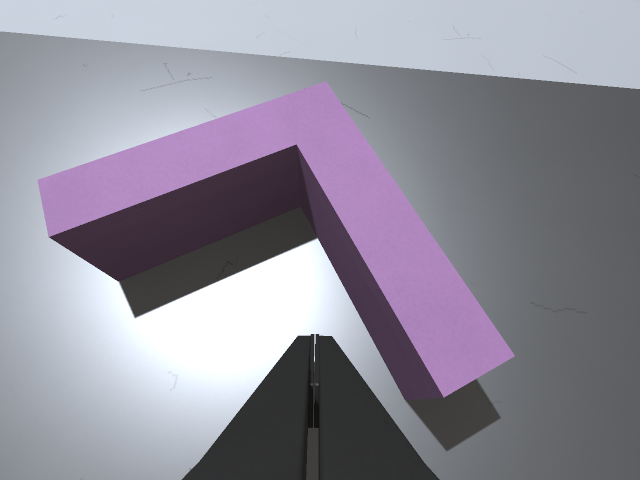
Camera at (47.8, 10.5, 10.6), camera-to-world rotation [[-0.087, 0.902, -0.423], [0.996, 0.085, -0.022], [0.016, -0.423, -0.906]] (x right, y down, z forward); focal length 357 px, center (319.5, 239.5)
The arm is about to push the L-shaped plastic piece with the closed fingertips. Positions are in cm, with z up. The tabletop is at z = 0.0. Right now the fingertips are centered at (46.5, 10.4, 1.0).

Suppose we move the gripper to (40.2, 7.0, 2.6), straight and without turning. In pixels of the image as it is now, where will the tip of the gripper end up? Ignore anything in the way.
(221, 114)

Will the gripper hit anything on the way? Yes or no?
Yes
